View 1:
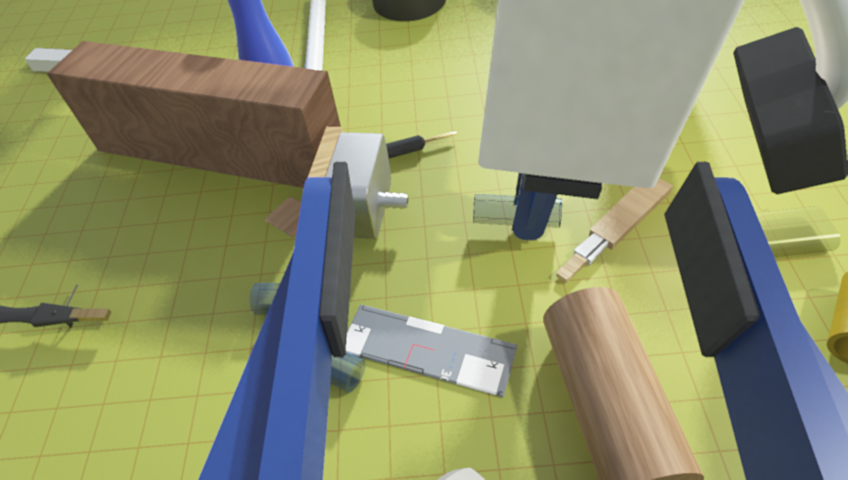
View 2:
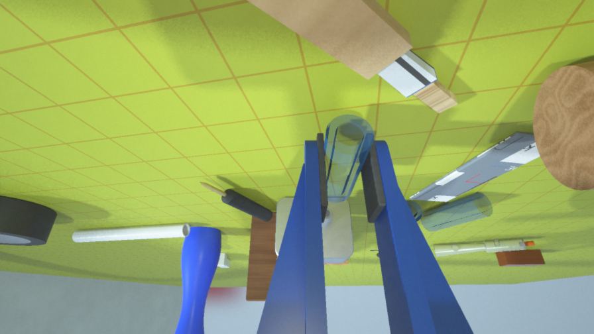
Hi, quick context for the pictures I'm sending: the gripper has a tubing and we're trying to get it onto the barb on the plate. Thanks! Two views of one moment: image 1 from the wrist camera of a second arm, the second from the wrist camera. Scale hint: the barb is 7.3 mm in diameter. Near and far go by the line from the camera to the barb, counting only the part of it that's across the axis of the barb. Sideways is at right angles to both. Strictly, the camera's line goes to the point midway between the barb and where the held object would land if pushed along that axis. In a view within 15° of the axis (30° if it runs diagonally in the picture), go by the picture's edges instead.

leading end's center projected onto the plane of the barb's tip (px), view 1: (407, 204)
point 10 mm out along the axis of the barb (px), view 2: (328, 206)
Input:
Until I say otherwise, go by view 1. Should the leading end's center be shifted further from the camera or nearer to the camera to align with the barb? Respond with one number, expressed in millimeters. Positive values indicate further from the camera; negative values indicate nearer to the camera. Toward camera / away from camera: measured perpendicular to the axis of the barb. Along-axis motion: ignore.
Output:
-0.7
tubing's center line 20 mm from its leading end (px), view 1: (520, 210)
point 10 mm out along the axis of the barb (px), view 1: (429, 202)
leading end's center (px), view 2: (335, 187)
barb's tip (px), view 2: (326, 213)
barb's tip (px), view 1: (407, 201)
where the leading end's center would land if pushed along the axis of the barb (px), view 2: (327, 209)
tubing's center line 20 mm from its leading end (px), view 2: (341, 163)
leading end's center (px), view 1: (473, 208)
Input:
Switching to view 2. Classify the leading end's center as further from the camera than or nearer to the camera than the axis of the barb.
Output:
further
